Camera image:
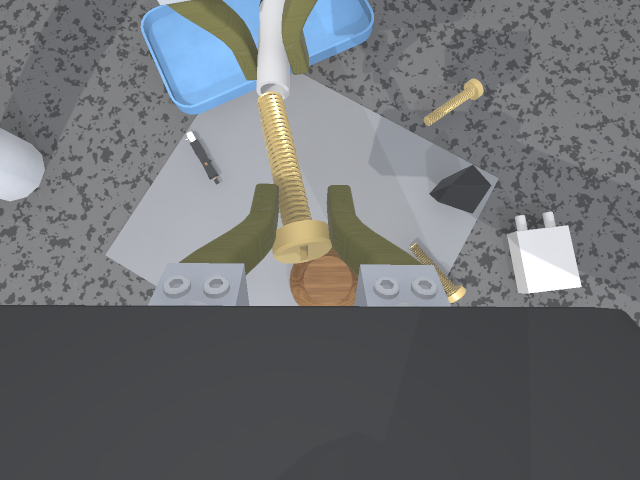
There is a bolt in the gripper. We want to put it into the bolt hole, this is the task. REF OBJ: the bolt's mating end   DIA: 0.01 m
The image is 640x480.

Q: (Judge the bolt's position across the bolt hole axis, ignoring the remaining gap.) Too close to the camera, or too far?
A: Too close.
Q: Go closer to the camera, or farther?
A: Farther.
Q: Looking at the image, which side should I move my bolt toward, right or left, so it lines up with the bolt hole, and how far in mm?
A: Right, 1.1 mm
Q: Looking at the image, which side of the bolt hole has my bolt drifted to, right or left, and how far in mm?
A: Left, 1.1 mm
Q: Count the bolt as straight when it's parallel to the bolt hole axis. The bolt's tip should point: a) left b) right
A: b
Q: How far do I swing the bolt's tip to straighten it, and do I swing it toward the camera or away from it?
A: 12°, toward the camera
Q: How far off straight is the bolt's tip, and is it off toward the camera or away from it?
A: 12°, away from the camera
